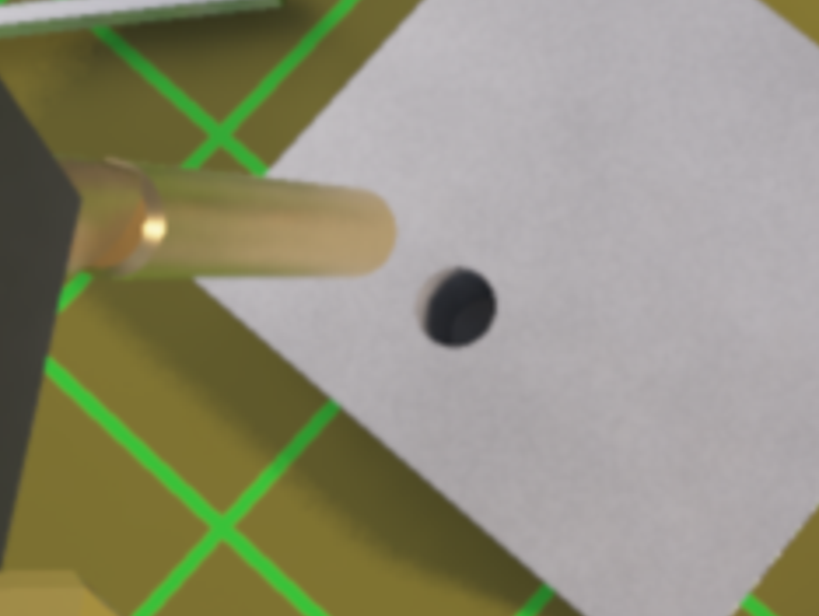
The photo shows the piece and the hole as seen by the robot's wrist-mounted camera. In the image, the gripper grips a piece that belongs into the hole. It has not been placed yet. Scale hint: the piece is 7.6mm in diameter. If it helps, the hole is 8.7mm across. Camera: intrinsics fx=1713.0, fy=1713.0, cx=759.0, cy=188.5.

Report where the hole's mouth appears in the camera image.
(456, 307)

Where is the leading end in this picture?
(358, 232)

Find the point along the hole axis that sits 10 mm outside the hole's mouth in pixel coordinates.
(438, 291)

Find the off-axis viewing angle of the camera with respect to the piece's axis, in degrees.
24.6°

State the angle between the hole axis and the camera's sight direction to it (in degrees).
13.8°

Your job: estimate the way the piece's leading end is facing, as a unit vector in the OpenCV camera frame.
[0.20, 0.05, 0.98]

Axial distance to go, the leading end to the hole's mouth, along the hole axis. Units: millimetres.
Unclear from nearly end-on: roughly 23 to 43 mm. A side view would help.

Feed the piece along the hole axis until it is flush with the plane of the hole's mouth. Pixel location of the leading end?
(442, 304)

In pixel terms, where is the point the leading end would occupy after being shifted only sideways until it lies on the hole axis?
(375, 235)

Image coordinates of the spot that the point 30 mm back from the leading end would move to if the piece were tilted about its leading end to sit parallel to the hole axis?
(253, 143)

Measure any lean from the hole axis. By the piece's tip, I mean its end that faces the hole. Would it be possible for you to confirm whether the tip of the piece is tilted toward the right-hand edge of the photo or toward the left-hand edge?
It is tilted toward the right-hand edge.

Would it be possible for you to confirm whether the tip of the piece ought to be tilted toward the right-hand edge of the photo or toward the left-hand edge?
It ought to be tilted toward the left-hand edge.

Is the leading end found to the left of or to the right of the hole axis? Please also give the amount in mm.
Left, 1 mm

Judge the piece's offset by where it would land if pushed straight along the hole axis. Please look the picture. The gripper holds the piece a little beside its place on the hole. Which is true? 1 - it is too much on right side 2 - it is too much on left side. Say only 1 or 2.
2

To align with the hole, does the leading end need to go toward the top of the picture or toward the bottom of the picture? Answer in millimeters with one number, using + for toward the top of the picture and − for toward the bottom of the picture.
0

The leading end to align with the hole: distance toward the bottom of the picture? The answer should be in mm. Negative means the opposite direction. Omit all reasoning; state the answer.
0

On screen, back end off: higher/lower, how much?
Lower, 10.0°
